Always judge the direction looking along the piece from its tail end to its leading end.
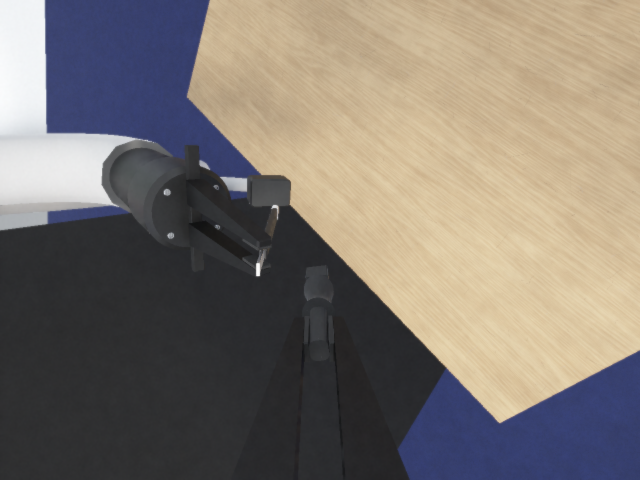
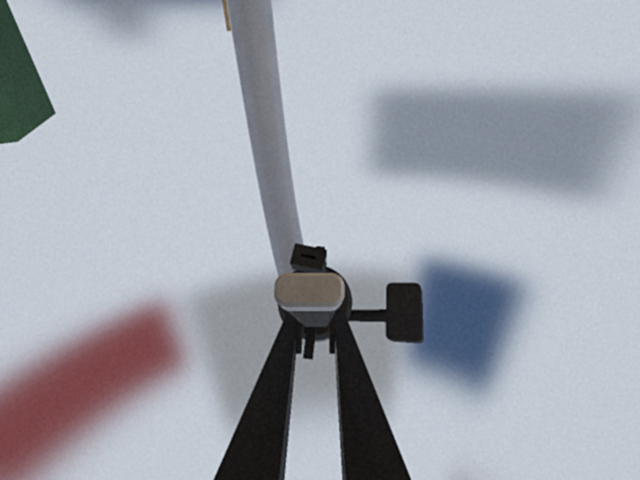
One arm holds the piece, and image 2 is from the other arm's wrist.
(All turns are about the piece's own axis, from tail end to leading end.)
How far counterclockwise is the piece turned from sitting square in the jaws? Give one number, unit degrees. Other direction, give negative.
6

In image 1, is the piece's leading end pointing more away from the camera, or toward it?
Away
